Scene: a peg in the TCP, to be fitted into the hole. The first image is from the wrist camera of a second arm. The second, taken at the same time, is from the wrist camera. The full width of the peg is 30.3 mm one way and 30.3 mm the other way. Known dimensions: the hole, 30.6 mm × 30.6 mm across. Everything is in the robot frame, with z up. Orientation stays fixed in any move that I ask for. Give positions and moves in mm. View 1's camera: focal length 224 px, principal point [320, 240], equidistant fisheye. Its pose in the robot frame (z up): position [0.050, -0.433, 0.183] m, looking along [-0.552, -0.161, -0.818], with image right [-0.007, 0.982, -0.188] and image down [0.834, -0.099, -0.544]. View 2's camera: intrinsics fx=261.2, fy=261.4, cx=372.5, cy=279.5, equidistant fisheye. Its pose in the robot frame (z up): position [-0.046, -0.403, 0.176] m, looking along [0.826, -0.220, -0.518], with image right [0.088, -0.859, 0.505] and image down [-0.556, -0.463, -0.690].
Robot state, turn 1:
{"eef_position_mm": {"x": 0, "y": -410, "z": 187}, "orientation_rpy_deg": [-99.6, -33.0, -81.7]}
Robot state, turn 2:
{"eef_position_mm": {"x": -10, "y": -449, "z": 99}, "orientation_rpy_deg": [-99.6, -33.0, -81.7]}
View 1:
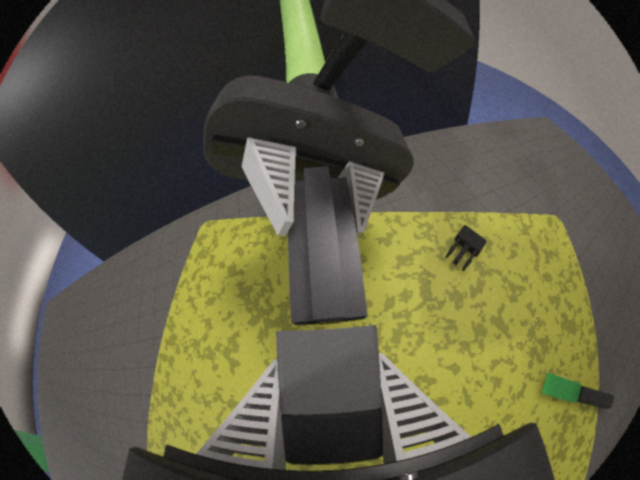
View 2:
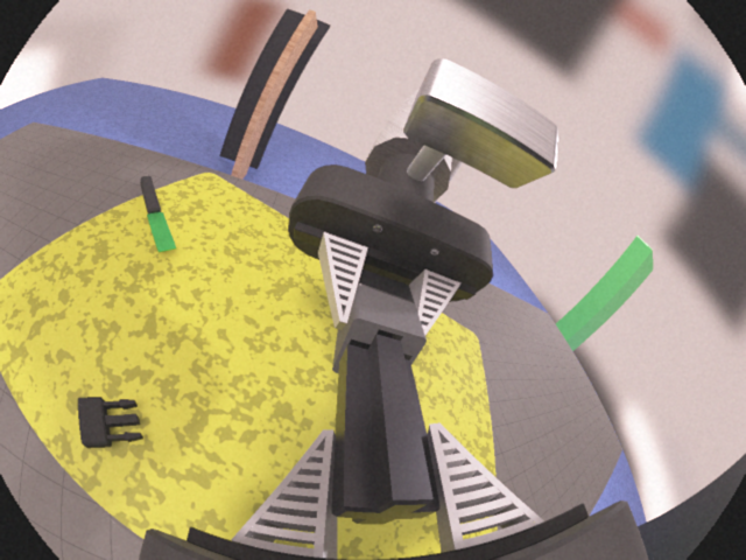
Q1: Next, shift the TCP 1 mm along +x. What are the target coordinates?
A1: {"x": -9, "y": -449, "z": 99}
